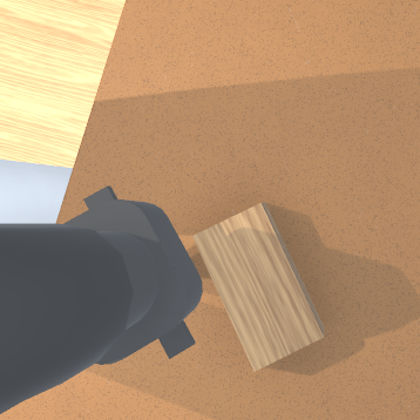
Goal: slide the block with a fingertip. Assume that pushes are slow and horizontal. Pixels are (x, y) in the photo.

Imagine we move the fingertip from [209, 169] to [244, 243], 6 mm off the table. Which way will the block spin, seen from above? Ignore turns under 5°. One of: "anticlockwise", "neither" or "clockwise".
neither

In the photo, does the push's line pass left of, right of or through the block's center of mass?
Through it

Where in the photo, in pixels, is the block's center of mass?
[260, 283]
